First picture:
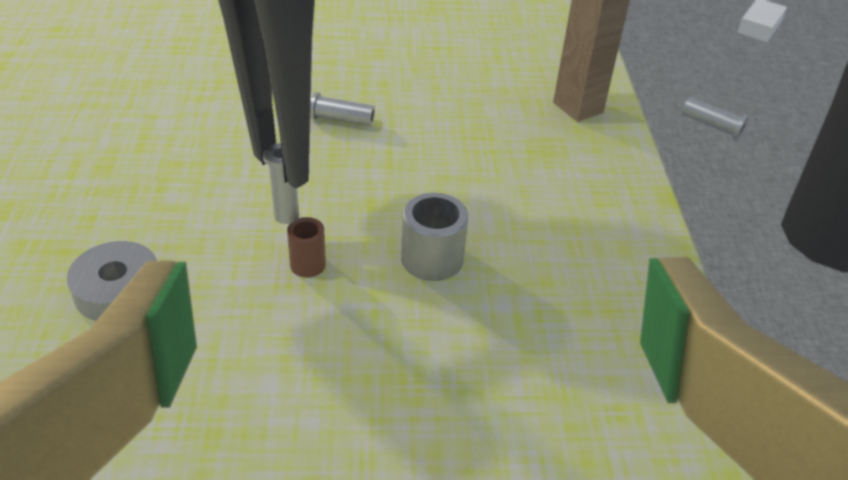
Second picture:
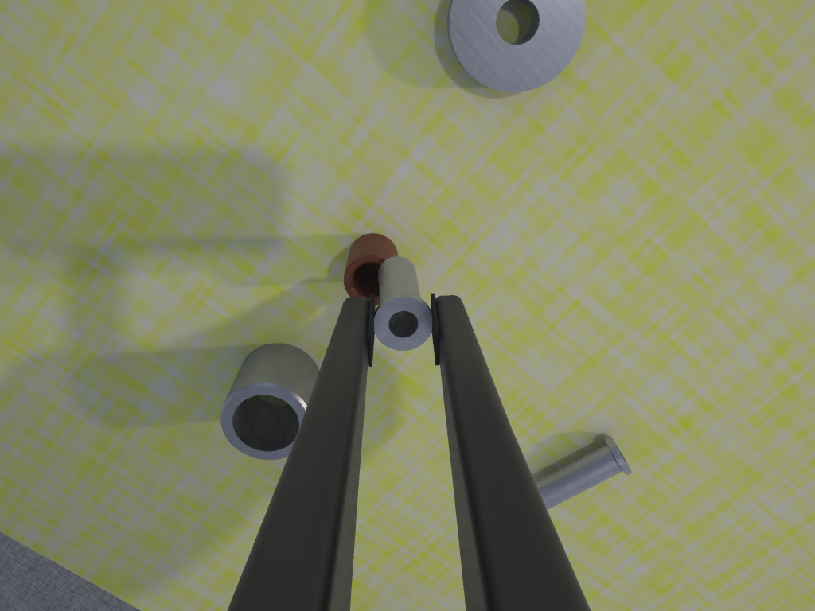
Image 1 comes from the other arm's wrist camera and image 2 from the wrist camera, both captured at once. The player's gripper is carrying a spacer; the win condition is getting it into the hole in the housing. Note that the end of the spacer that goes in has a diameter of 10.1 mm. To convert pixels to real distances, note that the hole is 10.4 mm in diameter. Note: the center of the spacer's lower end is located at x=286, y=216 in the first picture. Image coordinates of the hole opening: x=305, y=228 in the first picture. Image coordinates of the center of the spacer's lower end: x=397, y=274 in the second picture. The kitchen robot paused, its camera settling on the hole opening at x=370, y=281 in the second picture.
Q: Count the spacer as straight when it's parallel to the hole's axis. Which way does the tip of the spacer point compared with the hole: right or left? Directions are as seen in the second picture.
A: Left
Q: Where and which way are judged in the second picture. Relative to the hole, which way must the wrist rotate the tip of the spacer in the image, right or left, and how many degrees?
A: Right, 3 degrees
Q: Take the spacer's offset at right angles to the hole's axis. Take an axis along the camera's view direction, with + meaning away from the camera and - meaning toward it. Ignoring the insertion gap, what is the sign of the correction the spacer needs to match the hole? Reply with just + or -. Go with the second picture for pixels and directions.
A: +
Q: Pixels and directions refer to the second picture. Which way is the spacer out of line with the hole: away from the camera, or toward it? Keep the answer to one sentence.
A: It is out of line toward the camera.
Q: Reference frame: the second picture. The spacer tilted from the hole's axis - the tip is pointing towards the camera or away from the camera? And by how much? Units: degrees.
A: Towards, 1°
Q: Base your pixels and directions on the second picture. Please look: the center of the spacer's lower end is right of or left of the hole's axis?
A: Right
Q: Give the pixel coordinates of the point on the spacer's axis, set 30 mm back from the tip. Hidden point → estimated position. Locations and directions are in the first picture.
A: x=281, y=154
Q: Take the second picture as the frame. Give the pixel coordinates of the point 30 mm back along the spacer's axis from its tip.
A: x=403, y=323
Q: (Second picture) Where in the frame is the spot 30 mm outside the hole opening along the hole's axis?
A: x=366, y=327
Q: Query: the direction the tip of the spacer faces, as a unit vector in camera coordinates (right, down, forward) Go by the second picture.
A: [-0.06, -0.42, 0.91]
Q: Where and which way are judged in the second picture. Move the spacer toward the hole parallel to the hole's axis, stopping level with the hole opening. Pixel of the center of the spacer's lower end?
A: x=397, y=269
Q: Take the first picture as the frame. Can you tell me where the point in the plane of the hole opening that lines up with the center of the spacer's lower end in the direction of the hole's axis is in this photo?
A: x=287, y=223
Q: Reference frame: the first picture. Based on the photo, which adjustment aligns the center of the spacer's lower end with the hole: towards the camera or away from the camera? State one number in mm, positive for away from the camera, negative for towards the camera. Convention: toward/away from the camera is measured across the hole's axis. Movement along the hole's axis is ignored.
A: -3.9
